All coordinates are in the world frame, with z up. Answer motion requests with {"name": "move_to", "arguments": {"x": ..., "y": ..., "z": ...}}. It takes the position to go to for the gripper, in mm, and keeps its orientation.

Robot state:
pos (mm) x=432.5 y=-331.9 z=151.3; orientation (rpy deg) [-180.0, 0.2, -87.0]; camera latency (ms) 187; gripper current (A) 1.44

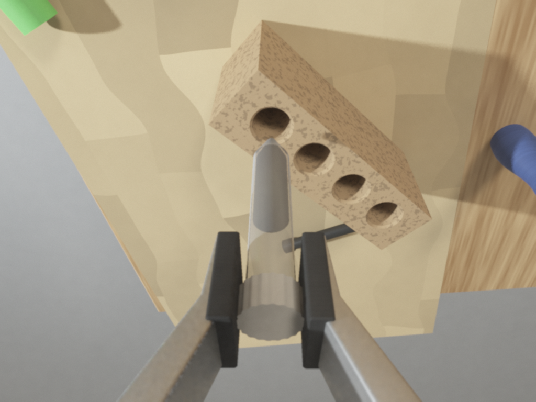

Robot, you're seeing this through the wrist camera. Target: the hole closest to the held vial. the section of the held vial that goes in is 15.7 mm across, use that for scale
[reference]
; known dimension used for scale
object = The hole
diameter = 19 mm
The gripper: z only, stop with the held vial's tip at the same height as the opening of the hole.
{"name": "move_to", "arguments": {"x": 432.5, "y": -331.9, "z": 139.3}}
